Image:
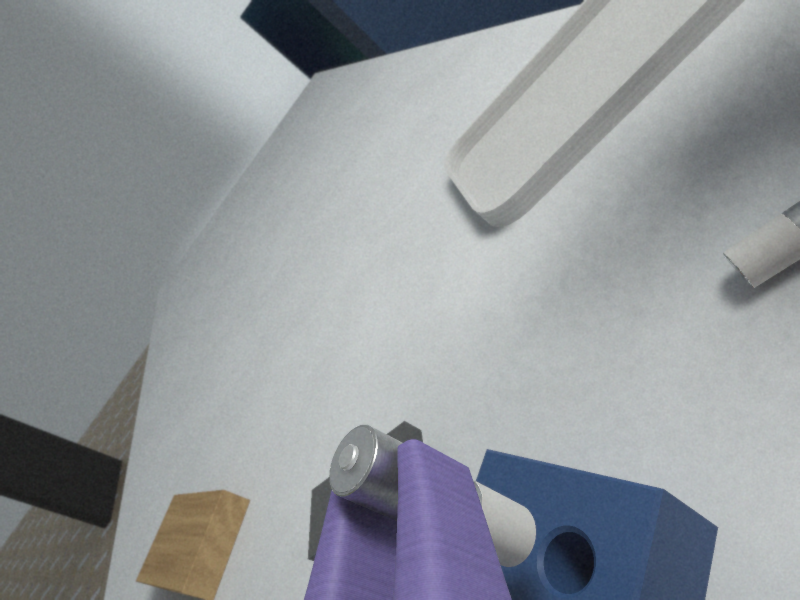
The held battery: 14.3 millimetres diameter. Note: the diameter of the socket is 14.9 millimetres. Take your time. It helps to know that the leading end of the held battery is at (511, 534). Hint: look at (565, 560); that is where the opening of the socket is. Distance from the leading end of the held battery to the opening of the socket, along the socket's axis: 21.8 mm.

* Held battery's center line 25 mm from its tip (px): (439, 500)
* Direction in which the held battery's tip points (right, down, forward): [0.72, 0.50, 0.48]
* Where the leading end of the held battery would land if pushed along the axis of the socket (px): (564, 560)

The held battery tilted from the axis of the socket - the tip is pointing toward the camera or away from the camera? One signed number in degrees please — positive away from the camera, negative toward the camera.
0

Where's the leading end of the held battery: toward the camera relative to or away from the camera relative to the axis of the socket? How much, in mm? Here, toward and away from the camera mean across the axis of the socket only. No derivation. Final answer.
Away, 0.1 mm

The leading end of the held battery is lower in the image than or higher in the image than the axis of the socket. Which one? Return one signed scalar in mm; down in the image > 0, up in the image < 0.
0.1

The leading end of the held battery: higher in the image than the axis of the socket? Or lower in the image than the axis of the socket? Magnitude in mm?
Lower, 0.1 mm
